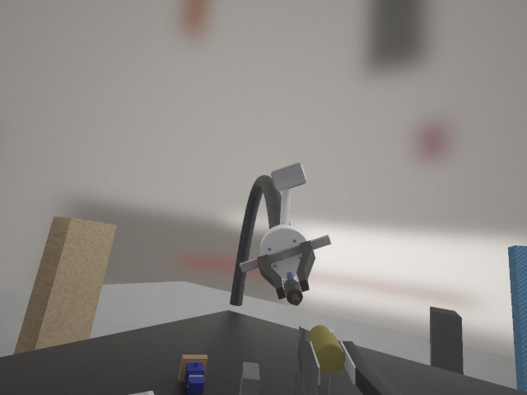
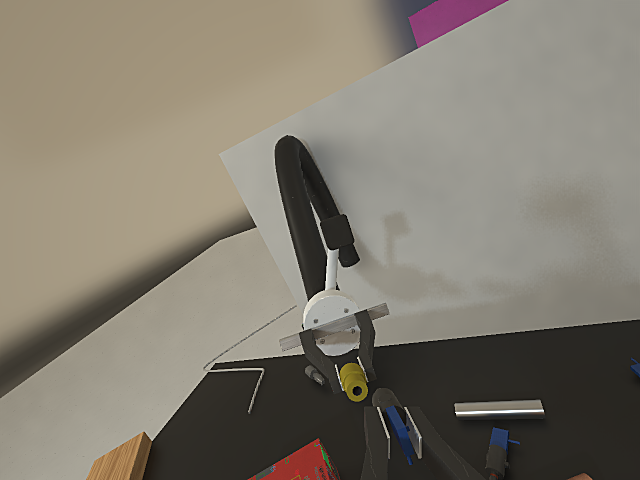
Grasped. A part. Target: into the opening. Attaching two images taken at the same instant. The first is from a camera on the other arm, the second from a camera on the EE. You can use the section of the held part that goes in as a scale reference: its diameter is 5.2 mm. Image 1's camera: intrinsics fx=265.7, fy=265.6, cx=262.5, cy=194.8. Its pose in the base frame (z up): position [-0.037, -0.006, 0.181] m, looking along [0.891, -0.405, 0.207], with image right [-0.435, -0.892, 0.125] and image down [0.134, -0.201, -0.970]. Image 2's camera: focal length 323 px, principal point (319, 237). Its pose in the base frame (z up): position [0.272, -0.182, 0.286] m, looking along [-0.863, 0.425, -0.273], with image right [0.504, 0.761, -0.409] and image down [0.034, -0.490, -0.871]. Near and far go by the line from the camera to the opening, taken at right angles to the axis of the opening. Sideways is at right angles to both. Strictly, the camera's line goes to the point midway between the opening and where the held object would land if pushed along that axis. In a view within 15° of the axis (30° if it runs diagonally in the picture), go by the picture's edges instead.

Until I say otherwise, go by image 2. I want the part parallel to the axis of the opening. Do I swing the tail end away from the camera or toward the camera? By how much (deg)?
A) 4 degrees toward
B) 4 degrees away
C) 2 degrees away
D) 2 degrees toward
B

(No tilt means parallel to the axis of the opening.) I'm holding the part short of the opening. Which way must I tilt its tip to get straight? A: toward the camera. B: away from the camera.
A
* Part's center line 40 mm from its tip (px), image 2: (401, 433)
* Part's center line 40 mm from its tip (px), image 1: (289, 280)
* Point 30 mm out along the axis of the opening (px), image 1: (311, 313)
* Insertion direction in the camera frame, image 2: [-0.06, -0.03, 1.00]
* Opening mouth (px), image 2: (357, 391)
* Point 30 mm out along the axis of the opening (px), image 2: (366, 418)
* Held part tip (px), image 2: (379, 392)
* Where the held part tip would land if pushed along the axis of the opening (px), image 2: (369, 370)

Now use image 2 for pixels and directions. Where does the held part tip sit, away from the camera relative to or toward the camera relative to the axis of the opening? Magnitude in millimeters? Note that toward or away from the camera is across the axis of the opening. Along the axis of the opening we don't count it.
Toward, 9 mm
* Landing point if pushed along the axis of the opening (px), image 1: (302, 320)
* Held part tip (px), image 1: (296, 302)
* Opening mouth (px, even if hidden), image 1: (320, 335)

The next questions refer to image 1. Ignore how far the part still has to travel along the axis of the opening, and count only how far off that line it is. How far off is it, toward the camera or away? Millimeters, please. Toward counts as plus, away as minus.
+13 mm
